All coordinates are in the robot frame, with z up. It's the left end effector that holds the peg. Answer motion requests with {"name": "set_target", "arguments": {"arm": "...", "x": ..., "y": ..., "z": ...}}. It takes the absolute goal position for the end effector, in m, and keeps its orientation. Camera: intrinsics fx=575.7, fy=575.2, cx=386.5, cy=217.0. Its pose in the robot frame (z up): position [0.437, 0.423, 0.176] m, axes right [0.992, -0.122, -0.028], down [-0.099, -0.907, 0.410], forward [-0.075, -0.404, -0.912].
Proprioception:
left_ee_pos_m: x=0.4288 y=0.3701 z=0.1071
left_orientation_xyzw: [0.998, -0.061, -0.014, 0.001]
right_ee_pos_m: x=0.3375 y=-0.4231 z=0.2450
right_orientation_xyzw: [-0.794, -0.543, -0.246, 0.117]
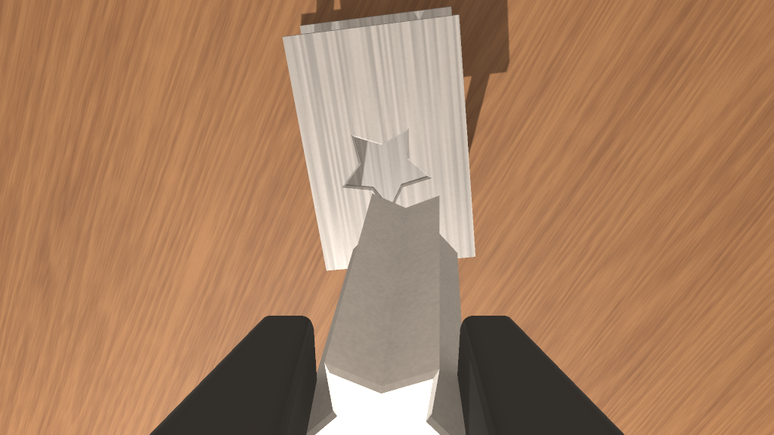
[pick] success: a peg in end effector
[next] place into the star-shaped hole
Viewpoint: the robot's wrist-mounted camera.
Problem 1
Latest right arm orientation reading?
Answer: [-0.794, -0.543, -0.246, 0.117]
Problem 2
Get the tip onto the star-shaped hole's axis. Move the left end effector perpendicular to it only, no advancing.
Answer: {"name": "set_target", "arguments": {"arm": "left", "x": 0.4235, "y": 0.3727, "z": 0.1071}}
